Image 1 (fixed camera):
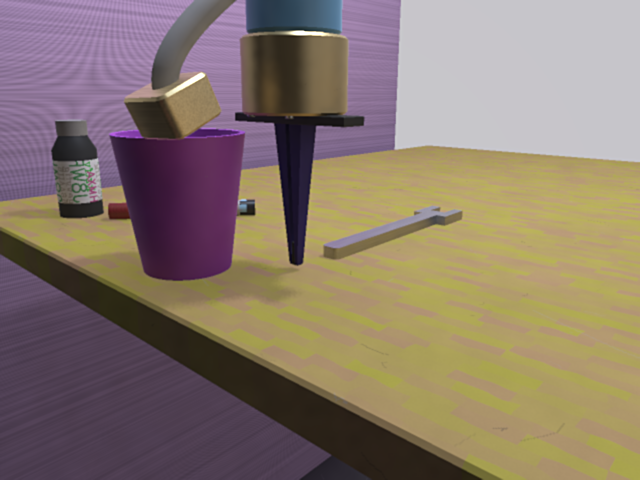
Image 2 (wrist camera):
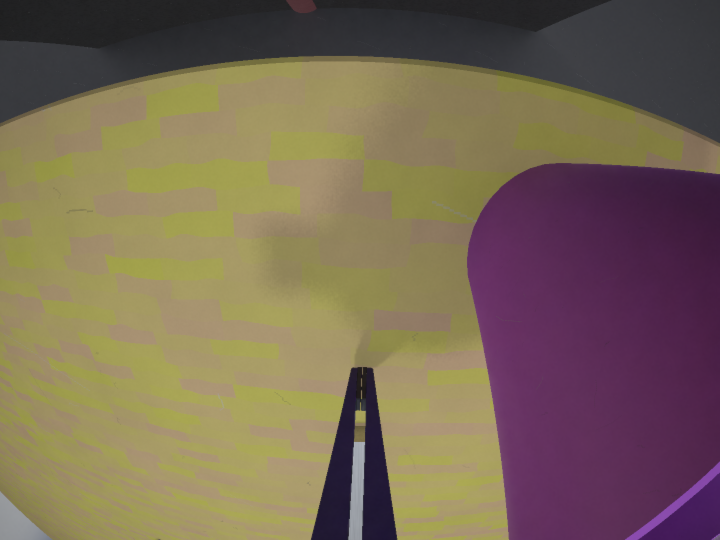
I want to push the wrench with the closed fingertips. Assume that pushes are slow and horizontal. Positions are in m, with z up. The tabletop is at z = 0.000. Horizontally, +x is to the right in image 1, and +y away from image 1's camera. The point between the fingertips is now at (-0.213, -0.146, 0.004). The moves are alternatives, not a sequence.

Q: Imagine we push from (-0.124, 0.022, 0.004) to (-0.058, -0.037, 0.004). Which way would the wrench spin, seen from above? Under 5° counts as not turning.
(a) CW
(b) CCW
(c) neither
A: a

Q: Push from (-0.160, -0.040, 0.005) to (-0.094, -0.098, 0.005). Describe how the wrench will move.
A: It slides, and turns counterclockwise by about 40° (seen from above).

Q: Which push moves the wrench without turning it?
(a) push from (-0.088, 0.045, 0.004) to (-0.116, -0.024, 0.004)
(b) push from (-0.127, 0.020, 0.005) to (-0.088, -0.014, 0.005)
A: (a)

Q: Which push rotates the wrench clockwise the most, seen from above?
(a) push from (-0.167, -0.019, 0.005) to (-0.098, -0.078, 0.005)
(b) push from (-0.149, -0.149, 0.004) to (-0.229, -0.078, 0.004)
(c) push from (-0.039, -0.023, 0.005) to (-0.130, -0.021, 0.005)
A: (b)

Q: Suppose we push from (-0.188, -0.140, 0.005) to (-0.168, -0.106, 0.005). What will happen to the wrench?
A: It slides along with almost no turn.

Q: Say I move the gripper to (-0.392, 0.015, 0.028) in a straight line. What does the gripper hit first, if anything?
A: The cup

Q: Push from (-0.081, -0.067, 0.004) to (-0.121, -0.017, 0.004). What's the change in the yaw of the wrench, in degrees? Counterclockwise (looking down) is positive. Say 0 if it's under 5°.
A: 16

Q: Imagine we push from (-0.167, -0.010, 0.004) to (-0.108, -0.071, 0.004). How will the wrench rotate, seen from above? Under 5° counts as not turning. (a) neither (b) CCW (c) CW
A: b

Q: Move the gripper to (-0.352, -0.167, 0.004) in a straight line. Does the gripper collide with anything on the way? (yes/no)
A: yes

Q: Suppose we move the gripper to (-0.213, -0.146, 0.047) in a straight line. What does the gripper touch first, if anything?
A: Nothing

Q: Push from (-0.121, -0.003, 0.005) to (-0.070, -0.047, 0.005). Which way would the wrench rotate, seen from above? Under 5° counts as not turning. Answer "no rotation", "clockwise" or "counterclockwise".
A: clockwise

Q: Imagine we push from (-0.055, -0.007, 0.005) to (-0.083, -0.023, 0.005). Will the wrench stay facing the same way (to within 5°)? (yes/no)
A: yes

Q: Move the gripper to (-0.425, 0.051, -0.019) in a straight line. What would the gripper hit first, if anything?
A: The cup

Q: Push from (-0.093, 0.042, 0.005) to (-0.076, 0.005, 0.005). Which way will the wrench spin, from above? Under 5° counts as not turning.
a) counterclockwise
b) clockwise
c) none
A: b
